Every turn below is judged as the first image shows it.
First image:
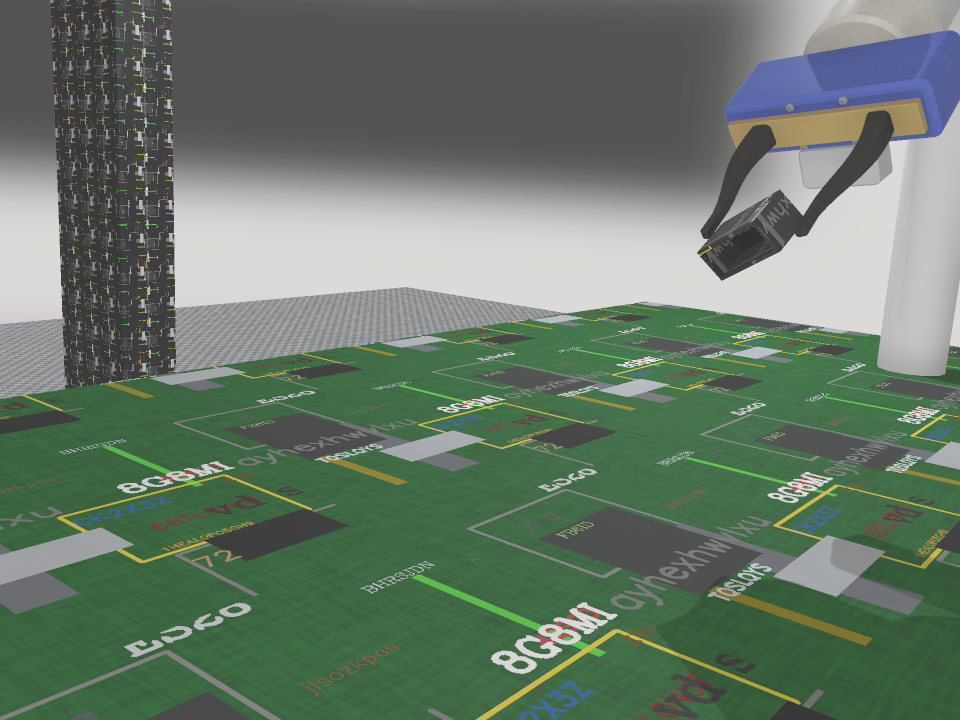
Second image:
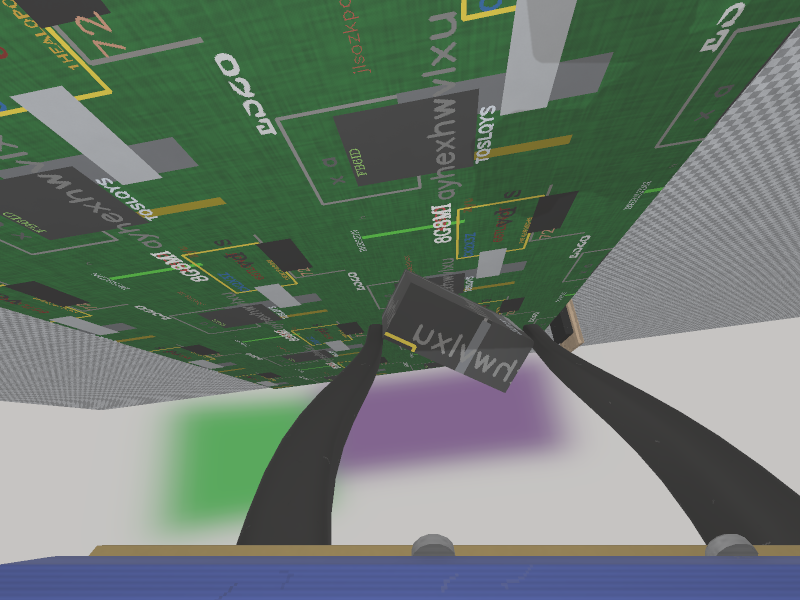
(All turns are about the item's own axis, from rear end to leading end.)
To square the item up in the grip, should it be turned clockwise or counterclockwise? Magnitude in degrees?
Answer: 26° clockwise

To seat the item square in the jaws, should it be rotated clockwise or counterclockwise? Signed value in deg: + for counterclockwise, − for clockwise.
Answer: -26
